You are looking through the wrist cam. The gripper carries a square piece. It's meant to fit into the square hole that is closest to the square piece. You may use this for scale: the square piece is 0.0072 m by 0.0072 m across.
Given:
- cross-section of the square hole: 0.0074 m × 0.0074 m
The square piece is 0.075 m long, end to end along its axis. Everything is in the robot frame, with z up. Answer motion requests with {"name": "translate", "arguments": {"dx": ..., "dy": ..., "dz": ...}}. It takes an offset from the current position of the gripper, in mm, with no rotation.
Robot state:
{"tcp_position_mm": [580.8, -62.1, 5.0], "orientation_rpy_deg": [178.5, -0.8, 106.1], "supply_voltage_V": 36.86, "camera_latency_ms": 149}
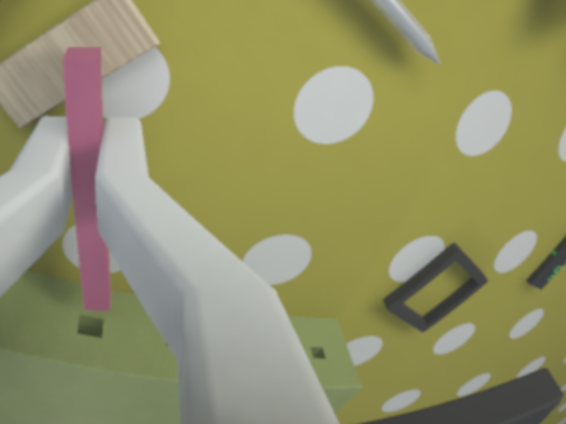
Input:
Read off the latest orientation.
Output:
[178.5, -0.8, 106.1]
